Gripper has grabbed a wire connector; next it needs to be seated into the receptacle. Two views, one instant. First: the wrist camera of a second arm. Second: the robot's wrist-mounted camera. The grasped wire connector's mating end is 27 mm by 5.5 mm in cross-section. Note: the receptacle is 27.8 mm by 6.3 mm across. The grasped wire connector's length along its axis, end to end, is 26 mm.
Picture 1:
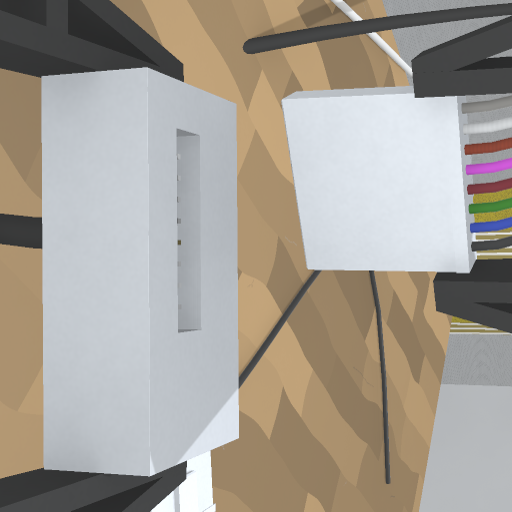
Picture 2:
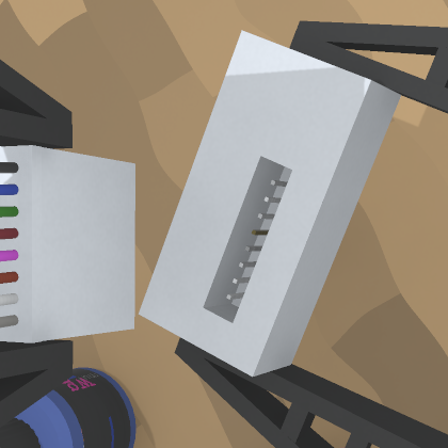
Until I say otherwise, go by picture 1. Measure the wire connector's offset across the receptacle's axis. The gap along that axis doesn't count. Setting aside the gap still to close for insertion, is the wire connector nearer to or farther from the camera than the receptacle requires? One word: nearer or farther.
farther
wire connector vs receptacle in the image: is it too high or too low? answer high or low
high
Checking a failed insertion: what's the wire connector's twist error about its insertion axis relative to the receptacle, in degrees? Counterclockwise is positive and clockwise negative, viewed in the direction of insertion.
23.2°
